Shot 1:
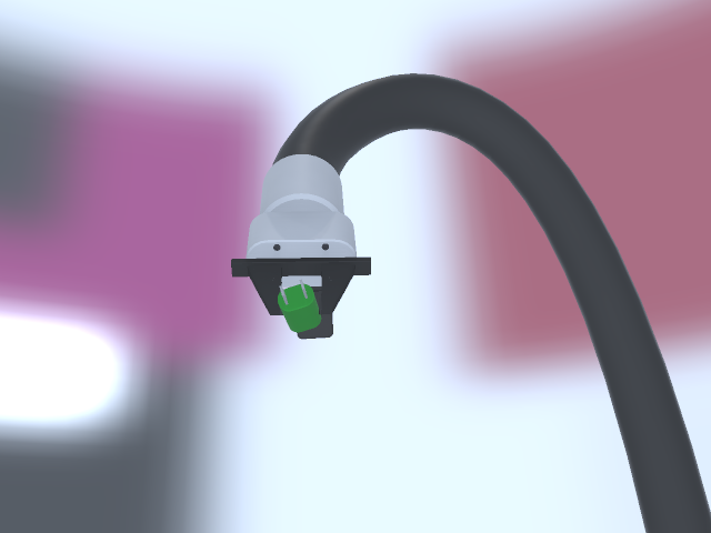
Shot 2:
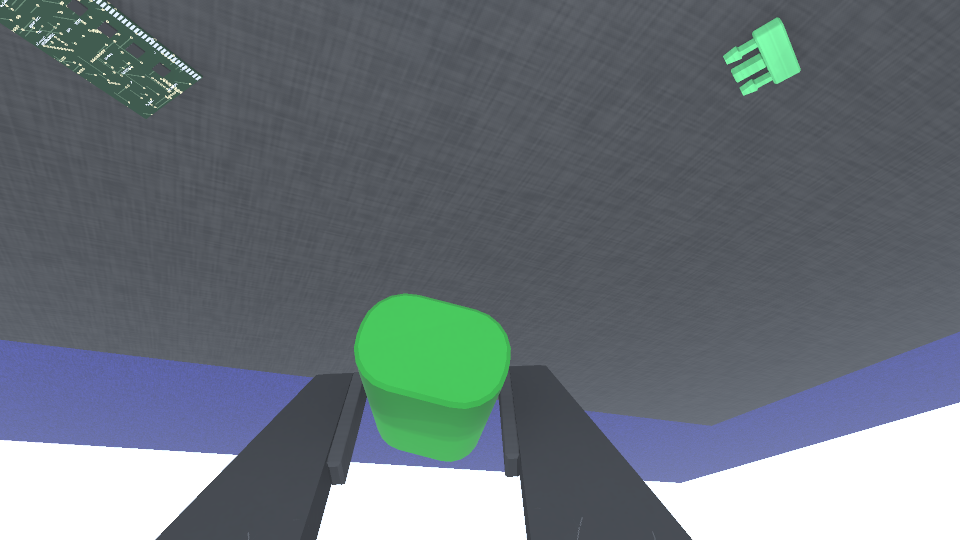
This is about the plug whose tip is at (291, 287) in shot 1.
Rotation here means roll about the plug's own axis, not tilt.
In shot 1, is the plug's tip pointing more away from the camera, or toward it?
toward
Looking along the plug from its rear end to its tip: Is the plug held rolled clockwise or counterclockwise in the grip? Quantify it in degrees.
clockwise, 16°
